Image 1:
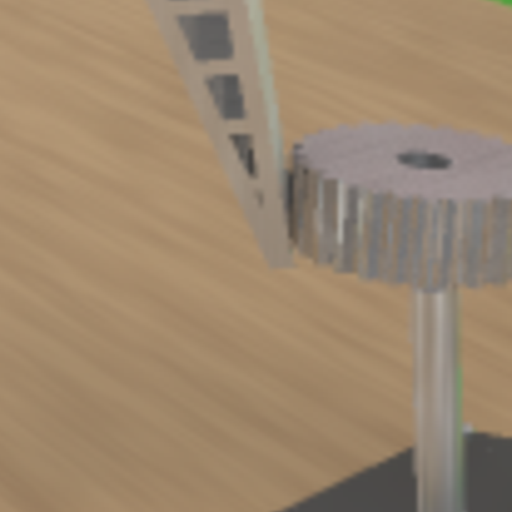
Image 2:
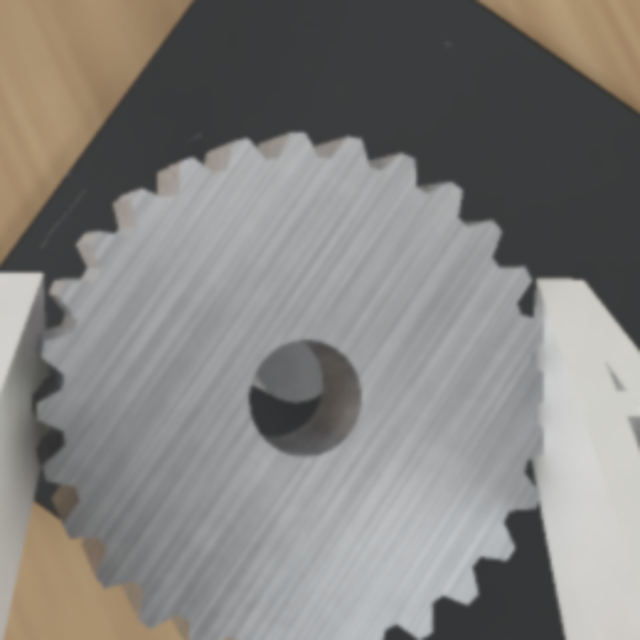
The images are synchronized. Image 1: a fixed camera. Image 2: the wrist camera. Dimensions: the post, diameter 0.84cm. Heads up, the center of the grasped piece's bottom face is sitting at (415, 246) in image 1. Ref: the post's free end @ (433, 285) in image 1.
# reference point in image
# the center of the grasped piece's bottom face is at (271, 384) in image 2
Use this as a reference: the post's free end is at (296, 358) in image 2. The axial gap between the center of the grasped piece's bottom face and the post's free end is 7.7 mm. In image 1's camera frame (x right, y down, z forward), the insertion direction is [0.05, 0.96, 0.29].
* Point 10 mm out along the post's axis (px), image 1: (431, 229)
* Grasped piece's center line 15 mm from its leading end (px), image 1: (424, 162)
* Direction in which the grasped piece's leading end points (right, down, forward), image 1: [-0.08, 0.94, 0.34]
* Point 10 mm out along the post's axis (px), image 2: (303, 359)
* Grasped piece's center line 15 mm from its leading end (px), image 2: (305, 397)
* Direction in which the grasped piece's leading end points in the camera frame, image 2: [-0.20, 0.11, 0.97]
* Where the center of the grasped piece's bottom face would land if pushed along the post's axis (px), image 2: (267, 382)
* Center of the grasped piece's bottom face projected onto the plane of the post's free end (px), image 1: (417, 290)
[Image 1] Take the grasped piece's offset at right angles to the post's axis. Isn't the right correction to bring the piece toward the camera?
No
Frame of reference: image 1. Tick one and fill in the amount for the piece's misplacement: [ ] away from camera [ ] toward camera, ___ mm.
Toward camera, 2.3 mm
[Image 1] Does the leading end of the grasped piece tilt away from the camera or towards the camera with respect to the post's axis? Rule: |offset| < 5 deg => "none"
none
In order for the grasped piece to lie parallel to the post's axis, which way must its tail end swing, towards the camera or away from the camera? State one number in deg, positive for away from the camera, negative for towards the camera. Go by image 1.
3
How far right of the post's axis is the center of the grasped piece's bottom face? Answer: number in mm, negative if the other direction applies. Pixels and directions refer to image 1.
-2.8
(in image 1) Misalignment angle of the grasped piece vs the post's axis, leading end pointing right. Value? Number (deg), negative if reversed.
-8
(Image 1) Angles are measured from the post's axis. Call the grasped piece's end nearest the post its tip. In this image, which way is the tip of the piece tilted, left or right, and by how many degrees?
Left, 8 degrees
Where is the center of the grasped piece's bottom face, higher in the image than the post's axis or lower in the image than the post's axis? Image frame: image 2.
Lower
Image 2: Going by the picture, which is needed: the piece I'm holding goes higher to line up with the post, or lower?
higher
